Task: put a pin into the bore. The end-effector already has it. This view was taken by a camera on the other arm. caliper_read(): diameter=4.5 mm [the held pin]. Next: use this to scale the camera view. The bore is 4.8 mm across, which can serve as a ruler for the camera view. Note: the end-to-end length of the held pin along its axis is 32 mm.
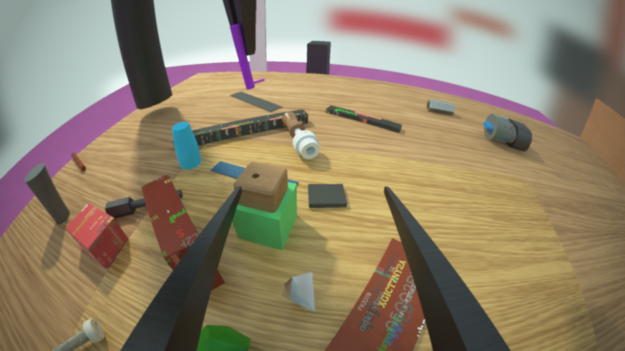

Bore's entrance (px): [255, 175]
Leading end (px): [250, 87]
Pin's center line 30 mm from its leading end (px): [235, 30]
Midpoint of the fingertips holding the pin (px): [247, 55]
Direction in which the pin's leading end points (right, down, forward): [0.12, 0.69, 0.71]
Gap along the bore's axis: 55 mm
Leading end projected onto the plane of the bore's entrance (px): [260, 175]
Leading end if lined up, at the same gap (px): [244, 88]
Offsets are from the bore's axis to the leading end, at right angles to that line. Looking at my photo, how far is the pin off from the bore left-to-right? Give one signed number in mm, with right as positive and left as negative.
+3 mm
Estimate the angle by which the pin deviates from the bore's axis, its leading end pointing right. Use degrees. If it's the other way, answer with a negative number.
10
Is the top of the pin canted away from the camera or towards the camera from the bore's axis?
Towards
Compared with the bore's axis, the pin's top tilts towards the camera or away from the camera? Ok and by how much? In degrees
Towards, 5°
